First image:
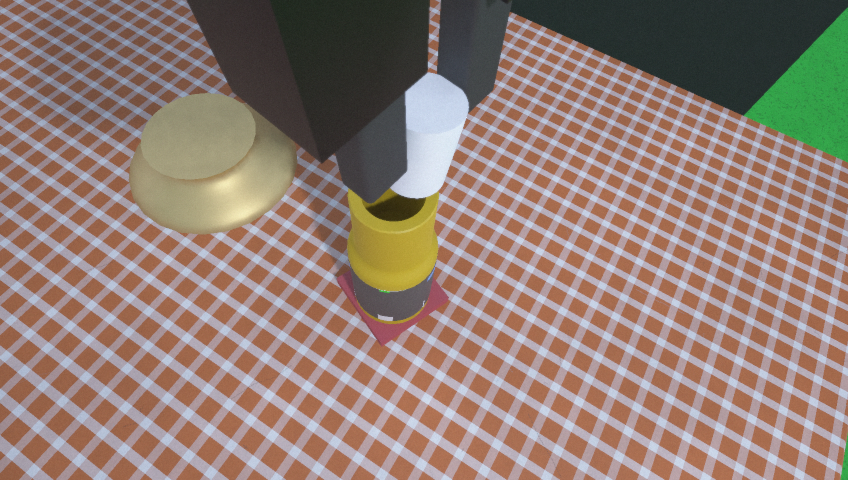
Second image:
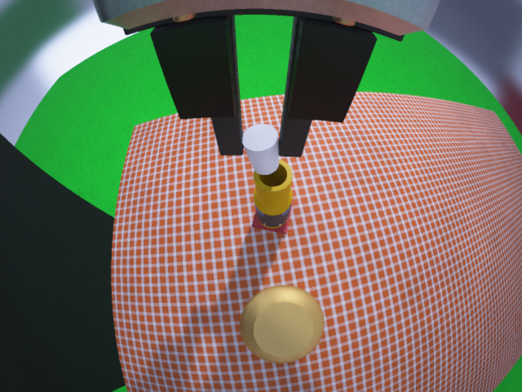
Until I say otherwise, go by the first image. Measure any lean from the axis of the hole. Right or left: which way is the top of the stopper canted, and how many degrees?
Right, 4 degrees
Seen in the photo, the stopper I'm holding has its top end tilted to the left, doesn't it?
No
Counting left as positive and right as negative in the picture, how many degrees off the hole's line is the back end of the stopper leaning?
-4°
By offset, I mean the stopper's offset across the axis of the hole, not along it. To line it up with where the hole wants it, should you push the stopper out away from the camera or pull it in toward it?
Pull in
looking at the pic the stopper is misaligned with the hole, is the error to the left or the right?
to the right
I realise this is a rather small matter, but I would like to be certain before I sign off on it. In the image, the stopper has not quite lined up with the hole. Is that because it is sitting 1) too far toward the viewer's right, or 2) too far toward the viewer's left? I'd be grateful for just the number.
1
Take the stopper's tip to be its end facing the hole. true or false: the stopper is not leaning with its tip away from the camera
true
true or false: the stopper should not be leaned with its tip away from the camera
false
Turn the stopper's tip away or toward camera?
away
